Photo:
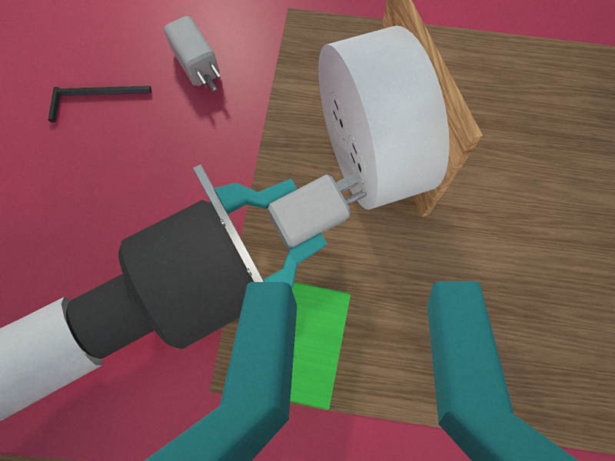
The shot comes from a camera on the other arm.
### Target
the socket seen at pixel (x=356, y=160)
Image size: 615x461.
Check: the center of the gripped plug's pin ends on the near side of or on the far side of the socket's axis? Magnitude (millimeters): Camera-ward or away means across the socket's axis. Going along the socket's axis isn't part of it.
Hard to tell from this view: probably between 8.0 mm to the near side and 4.0 mm to the far side. A closer look or another angle would help.

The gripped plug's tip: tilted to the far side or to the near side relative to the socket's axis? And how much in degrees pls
far side, 4 degrees

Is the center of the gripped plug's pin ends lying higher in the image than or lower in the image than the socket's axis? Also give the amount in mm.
lower, 16.6 mm

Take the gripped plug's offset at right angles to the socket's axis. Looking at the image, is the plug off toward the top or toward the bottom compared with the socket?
It's off toward the bottom of the image.

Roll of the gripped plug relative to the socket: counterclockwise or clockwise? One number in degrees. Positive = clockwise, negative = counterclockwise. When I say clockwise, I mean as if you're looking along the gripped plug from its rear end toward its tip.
13

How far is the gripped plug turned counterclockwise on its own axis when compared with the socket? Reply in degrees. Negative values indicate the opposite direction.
-13

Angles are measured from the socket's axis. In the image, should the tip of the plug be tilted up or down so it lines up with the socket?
down

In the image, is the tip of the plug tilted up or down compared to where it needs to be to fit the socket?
up
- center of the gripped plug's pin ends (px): (360, 184)
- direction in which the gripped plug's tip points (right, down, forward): [0.87, -0.47, 0.16]
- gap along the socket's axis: 1.6 mm
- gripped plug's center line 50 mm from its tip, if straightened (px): (290, 206)
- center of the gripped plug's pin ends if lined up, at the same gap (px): (354, 160)
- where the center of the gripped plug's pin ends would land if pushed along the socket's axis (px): (363, 184)
